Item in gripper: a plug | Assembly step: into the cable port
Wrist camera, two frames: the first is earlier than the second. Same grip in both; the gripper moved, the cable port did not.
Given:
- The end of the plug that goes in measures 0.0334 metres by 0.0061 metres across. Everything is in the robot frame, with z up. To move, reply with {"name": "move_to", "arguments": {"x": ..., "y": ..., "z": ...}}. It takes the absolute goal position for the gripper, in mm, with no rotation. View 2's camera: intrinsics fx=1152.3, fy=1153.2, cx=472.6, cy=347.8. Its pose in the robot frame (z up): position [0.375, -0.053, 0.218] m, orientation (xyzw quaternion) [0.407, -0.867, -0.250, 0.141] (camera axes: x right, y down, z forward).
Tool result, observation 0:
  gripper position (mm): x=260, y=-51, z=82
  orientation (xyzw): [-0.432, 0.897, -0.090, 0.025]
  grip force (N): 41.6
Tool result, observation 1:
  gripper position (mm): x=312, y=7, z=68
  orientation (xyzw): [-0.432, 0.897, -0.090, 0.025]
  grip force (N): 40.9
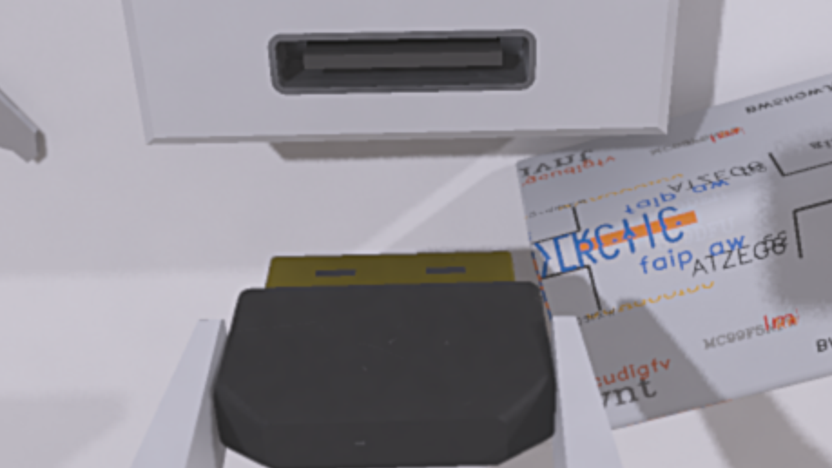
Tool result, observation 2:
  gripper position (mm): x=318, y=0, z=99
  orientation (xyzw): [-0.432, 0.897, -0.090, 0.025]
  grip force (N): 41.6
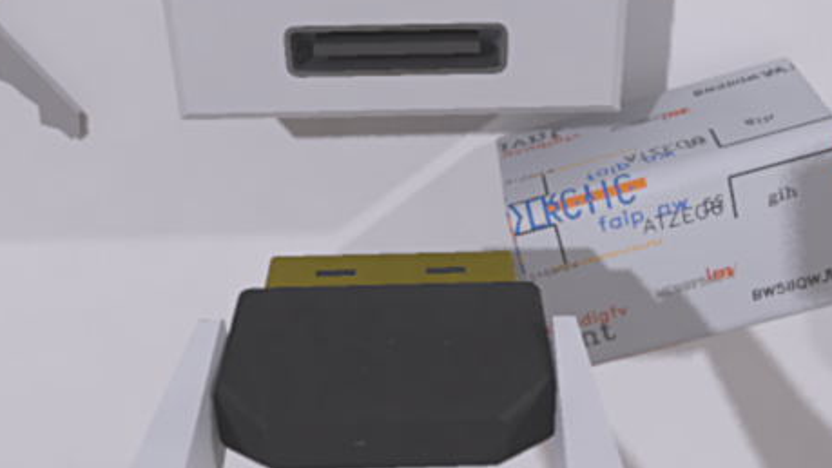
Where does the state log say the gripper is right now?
x=318, y=0, z=99
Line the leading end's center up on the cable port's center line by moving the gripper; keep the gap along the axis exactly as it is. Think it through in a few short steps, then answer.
Now at x=318, y=0, z=99
Move by x=13, y=-12, z=0
x: 318 + 13 = 331
y: 0 - 12 = -12
z: 99 + 0 = 99
Final answer: {"name": "move_to", "arguments": {"x": 331, "y": -12, "z": 99}}
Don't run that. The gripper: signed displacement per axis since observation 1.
x=6, y=-7, z=31
